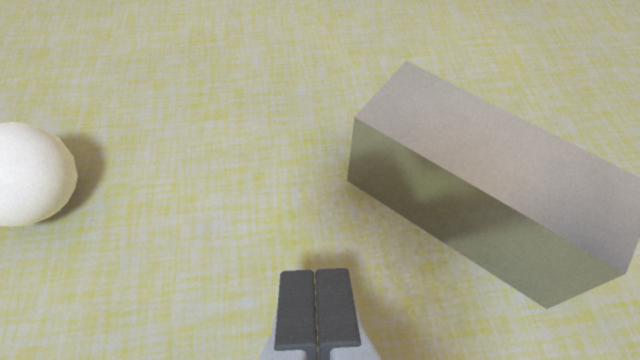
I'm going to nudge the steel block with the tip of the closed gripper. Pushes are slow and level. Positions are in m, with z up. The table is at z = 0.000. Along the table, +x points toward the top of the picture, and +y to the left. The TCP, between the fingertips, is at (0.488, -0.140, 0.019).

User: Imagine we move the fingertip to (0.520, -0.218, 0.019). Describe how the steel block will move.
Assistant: It slides, and turns counterclockwise by about 40° (seen from above).

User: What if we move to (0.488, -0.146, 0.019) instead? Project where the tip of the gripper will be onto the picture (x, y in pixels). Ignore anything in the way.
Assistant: (334, 297)

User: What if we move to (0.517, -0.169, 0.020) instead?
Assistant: (404, 206)
